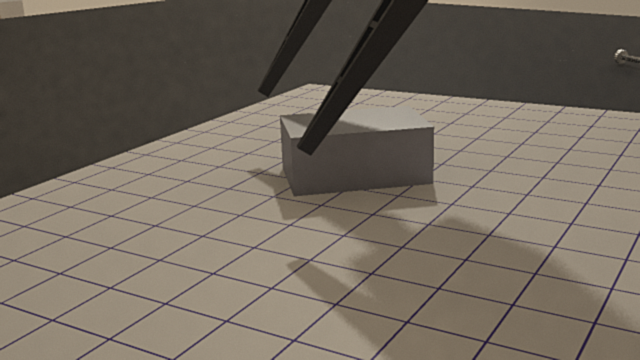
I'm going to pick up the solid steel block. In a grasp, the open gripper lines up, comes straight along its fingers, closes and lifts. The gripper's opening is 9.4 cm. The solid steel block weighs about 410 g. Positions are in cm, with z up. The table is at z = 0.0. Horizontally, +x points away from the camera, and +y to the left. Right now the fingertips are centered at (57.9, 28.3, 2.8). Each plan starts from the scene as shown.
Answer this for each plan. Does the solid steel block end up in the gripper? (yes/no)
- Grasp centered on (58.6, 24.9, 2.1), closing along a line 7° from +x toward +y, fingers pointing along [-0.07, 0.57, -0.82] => yes
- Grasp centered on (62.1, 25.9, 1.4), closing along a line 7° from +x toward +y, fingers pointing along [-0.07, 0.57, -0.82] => no
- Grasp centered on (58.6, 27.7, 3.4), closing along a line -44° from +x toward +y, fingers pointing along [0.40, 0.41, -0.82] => no
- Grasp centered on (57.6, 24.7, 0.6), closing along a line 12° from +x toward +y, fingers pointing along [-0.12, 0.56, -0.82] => yes
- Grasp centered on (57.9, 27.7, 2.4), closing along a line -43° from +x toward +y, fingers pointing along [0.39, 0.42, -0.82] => no
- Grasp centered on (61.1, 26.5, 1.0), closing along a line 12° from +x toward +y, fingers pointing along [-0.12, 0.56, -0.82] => yes
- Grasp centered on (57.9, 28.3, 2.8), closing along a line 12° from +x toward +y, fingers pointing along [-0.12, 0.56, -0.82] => no
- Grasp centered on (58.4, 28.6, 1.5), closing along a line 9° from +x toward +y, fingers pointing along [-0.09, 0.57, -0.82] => yes
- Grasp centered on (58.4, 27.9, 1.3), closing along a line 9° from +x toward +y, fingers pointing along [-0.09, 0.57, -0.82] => yes
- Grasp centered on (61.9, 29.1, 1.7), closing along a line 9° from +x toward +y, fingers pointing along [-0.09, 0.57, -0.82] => no
